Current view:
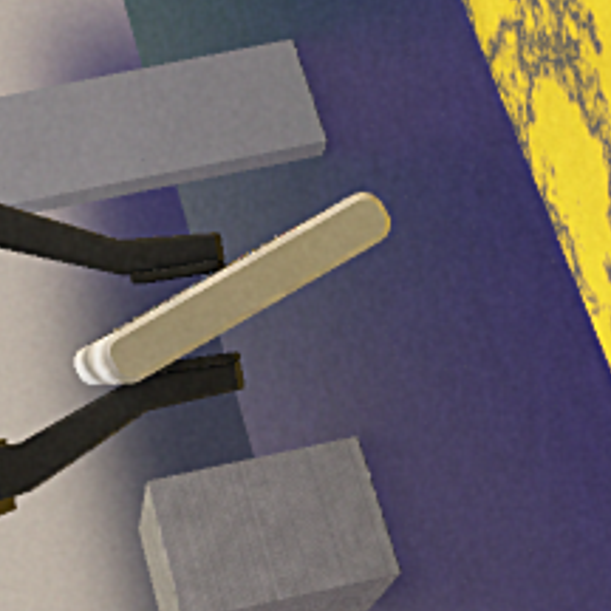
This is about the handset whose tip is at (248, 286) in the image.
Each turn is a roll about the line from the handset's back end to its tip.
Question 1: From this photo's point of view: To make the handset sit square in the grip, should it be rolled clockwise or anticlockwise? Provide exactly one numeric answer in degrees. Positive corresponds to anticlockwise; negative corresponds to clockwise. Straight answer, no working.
-22

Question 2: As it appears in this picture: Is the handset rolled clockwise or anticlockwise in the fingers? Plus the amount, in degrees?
22° anticlockwise

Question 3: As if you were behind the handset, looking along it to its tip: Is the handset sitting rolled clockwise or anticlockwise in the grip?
clockwise

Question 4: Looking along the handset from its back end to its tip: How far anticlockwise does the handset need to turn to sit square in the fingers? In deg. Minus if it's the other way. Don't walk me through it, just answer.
22
